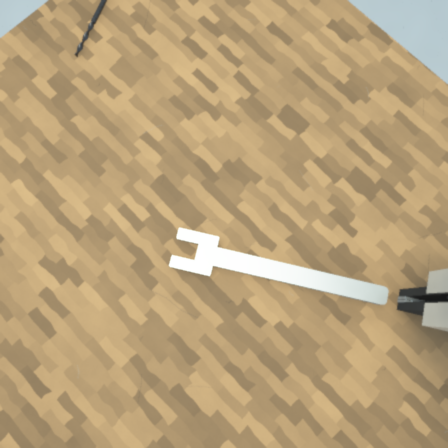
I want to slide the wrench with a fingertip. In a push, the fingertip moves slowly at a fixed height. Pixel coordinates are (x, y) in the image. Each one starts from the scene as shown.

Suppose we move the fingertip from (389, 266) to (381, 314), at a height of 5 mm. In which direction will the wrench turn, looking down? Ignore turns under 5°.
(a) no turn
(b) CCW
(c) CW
c

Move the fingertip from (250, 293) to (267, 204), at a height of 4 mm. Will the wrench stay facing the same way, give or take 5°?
No.

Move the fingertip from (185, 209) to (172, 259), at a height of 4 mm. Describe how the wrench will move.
It slides, and turns counterclockwise by about 15° (seen from above).

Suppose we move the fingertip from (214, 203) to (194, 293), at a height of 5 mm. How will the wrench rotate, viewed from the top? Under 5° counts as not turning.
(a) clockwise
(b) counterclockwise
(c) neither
b

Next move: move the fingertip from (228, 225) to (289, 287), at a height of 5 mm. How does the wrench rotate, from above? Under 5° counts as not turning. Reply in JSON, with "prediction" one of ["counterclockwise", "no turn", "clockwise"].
{"prediction": "no turn"}

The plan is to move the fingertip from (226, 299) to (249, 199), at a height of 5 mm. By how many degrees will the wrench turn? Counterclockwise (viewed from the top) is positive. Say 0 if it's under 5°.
-39

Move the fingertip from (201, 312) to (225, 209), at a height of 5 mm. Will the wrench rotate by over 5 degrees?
Yes
